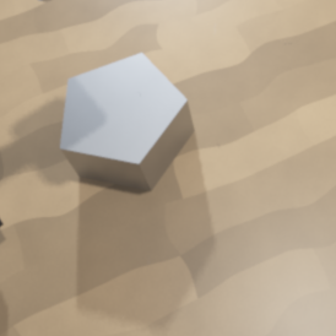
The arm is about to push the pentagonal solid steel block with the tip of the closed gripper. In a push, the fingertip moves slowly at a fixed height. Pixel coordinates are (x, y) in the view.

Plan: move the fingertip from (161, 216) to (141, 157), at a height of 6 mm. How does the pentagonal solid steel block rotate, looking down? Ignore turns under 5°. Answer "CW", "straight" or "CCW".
straight
